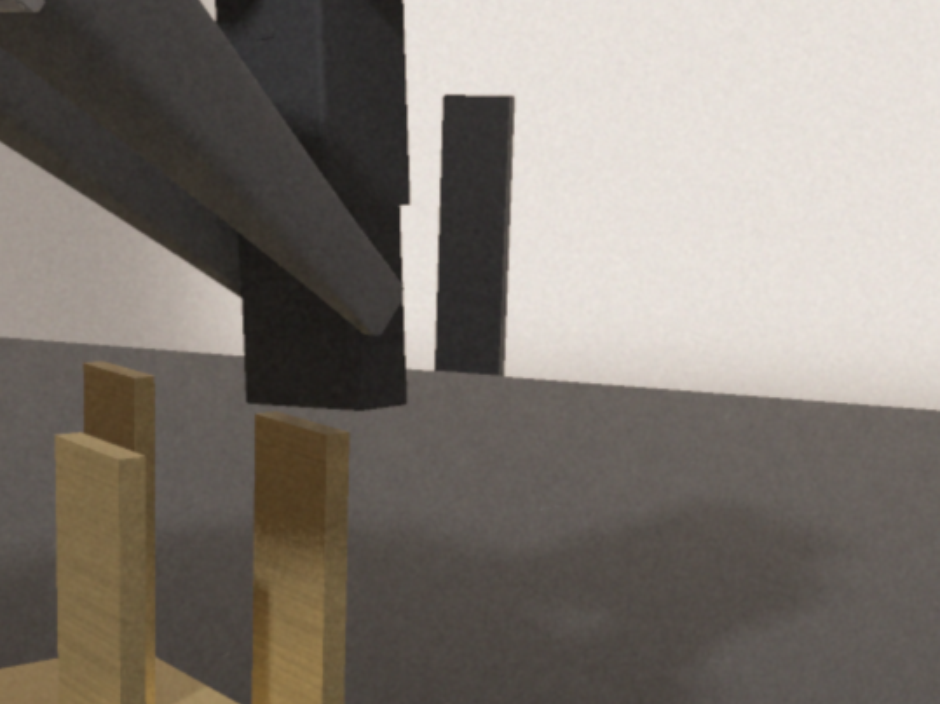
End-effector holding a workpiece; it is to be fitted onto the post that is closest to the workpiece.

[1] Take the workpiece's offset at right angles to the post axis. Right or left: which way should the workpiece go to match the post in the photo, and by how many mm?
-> Left, 3 mm
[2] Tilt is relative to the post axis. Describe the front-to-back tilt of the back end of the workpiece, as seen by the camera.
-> Leaning away from the camera
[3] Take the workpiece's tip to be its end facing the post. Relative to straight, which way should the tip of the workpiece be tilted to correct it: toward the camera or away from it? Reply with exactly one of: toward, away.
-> away
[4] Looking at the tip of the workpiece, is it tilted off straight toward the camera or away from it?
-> Toward
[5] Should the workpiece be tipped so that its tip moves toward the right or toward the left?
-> Its tip should move toward the left.
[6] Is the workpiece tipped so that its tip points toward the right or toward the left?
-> Its tip points toward the right.
